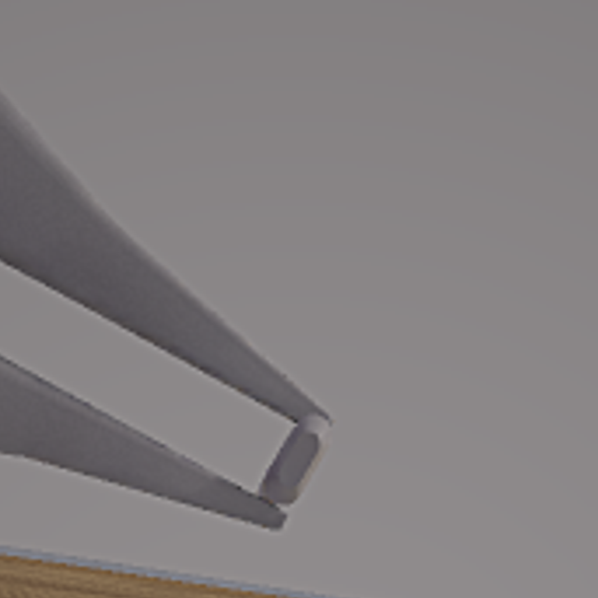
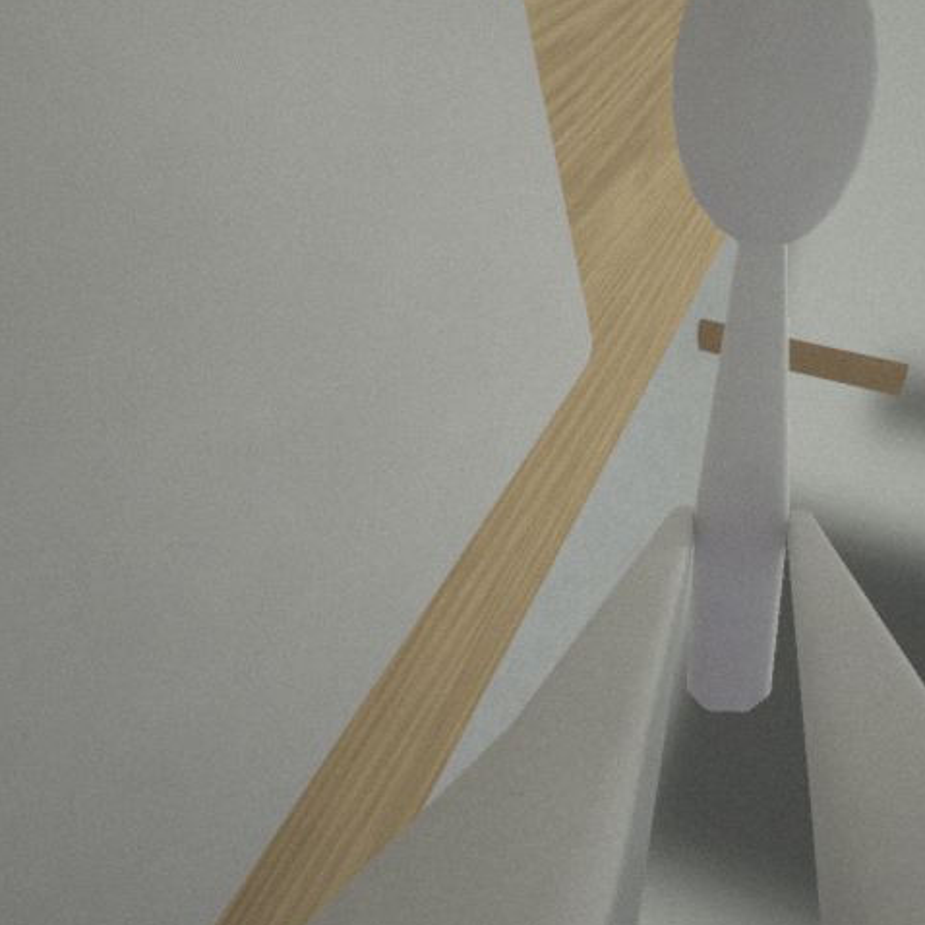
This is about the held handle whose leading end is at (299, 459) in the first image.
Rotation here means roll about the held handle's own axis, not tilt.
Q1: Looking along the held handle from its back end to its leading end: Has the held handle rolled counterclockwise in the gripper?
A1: yes
